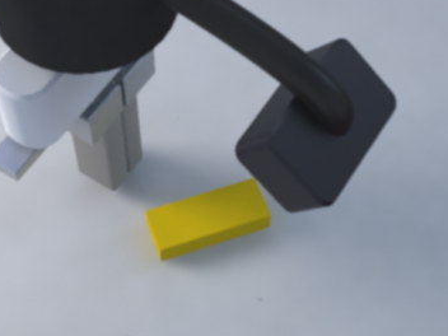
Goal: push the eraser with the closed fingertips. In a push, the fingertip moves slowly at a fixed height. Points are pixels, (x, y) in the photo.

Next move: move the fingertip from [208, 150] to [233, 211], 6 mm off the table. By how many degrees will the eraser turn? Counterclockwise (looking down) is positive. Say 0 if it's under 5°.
-44
